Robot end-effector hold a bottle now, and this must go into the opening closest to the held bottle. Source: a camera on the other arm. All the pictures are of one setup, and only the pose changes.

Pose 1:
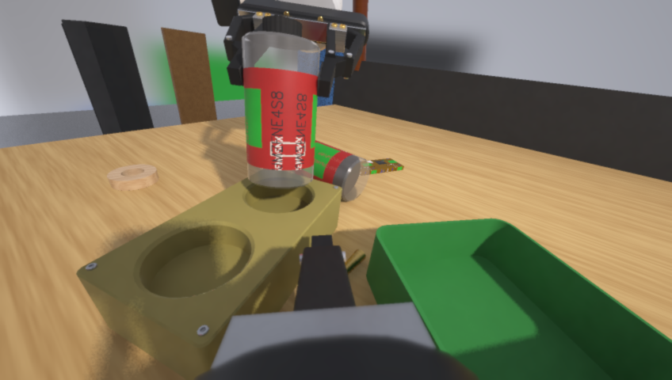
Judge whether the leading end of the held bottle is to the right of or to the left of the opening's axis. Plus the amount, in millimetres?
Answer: 1.4 mm right
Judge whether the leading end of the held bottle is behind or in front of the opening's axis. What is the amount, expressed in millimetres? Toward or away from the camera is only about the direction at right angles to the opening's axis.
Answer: 7.6 mm behind
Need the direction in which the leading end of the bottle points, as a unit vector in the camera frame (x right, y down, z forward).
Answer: [-0.08, 0.94, 0.34]

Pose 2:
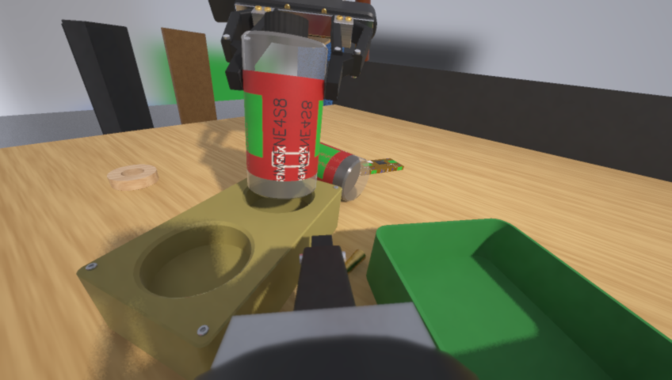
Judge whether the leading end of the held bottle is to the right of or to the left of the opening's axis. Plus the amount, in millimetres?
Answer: 2.5 mm right
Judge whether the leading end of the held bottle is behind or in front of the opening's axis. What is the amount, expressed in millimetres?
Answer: 4.3 mm in front
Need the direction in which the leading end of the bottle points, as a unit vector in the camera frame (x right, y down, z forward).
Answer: [-0.11, 0.91, 0.40]

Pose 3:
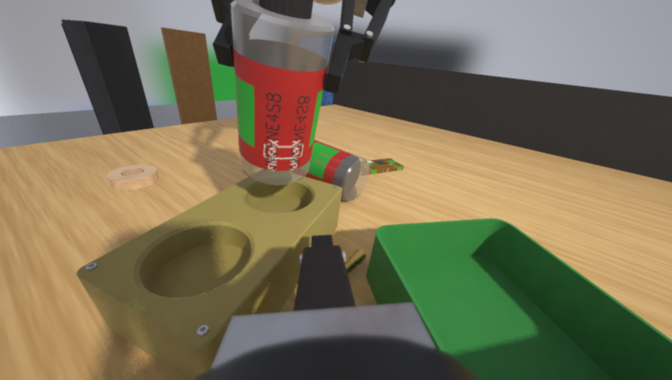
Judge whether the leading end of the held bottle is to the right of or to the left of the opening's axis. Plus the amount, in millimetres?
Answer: 3.0 mm left
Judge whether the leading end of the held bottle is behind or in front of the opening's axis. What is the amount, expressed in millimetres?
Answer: 4.5 mm behind
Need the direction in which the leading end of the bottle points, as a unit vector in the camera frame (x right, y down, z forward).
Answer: [-0.22, 0.72, 0.65]

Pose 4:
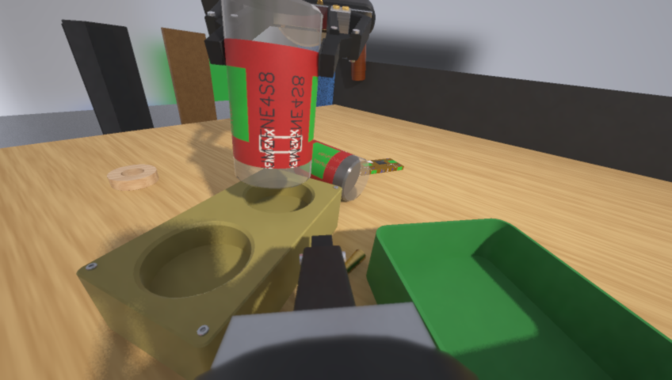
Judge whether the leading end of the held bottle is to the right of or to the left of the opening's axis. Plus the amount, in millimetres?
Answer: 4.1 mm left
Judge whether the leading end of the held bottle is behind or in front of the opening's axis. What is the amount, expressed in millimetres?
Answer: 14.3 mm in front
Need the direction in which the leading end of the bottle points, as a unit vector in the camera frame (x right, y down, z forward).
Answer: [-0.12, 0.89, 0.44]

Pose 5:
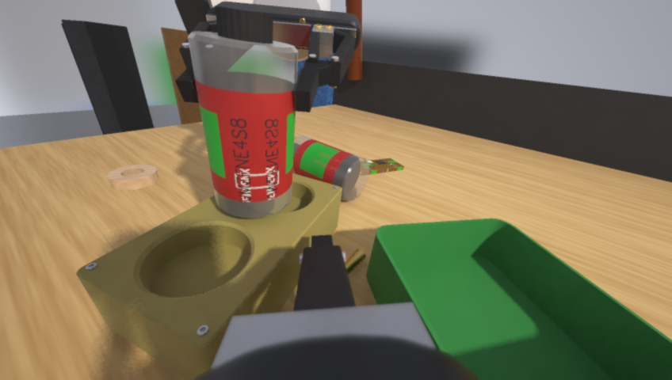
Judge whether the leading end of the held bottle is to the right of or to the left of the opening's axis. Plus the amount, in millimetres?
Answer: 19.1 mm left
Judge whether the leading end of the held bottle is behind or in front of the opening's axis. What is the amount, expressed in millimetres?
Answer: 14.6 mm in front
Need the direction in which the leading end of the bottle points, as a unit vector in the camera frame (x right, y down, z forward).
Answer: [-0.14, 0.82, 0.55]

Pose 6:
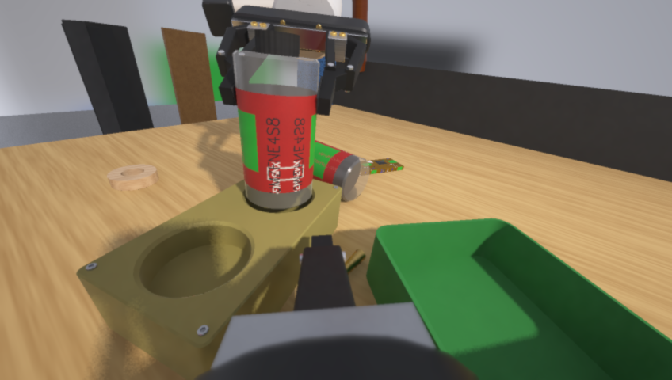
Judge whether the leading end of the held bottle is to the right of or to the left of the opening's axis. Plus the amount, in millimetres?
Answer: 0.0 mm
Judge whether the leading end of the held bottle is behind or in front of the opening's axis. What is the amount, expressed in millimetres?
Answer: 0.0 mm
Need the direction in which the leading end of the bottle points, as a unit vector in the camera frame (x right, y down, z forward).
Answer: [-0.10, 0.87, 0.48]

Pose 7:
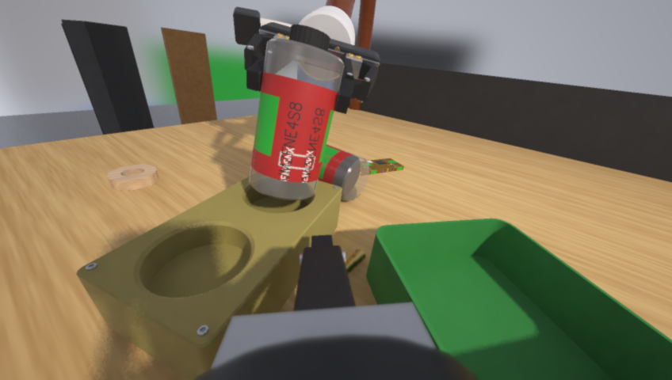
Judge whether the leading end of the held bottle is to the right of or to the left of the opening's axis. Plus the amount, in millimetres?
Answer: 2.6 mm right
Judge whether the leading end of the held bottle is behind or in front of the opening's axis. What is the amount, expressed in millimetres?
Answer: 1.4 mm in front
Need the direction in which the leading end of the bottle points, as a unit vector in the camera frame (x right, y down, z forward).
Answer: [-0.24, 0.92, 0.32]
